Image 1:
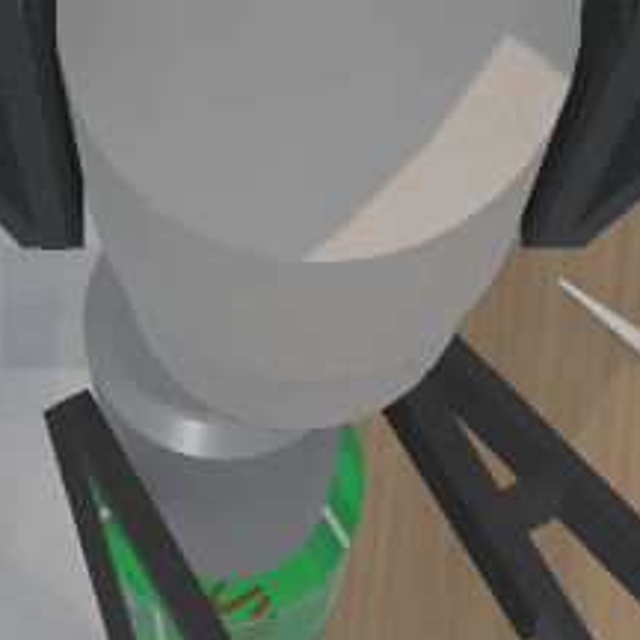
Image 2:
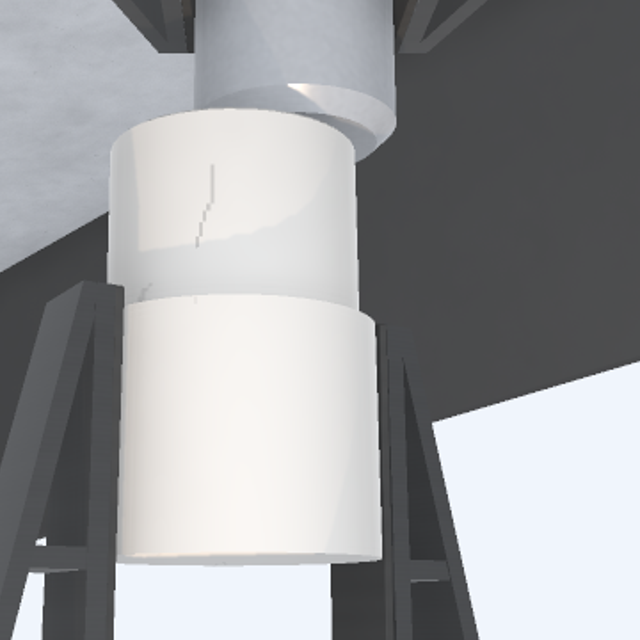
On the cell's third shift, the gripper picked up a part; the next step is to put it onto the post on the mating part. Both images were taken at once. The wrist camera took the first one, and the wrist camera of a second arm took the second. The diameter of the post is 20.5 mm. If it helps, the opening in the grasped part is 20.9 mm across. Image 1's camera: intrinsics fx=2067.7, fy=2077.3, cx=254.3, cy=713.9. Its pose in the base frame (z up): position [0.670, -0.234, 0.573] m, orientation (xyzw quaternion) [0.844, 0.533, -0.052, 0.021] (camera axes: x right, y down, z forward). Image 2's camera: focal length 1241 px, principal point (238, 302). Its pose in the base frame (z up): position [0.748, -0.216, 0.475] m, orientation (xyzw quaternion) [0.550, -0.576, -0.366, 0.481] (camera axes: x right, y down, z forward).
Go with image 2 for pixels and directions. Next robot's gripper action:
Move the part 6.2 mm right. Then guide it straight on.
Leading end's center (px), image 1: (297, 262)
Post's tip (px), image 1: (223, 312)
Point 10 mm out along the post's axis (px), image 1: (223, 265)
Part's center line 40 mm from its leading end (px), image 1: (318, 6)
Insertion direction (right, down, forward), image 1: [-0.02, 0.12, 0.99]
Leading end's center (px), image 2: (232, 154)
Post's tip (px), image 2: (294, 144)
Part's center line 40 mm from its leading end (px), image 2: (233, 558)
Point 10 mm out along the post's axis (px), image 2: (295, 239)
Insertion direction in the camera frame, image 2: [0.01, -0.97, 0.25]
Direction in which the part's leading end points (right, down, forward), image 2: [0.00, -0.97, 0.25]
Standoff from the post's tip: 0.9 mm
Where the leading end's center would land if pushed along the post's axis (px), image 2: (232, 145)
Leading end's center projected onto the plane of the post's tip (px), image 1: (296, 267)
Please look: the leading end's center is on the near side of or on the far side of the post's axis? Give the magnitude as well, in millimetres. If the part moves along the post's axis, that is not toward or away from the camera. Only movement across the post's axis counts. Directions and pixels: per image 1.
Far side, 3.7 mm
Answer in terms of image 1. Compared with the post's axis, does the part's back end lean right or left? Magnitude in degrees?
Left, 1°
